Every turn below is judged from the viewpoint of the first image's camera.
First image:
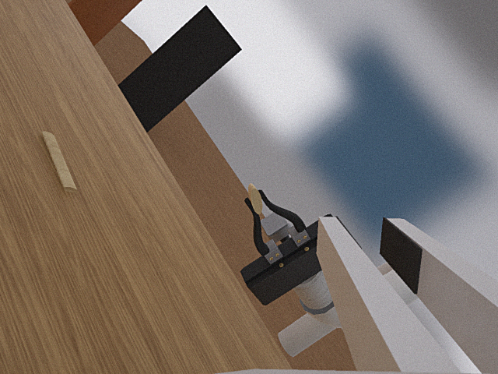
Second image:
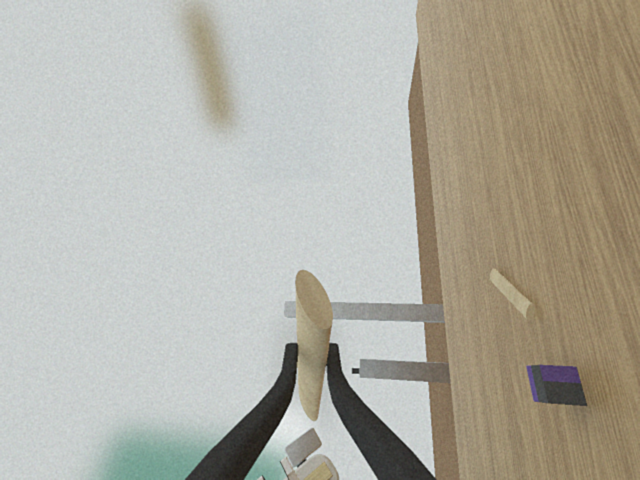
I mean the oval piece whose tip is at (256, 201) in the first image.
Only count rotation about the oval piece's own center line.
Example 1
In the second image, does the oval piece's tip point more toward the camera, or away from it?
away
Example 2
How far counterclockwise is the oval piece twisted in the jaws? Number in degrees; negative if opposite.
-21.4
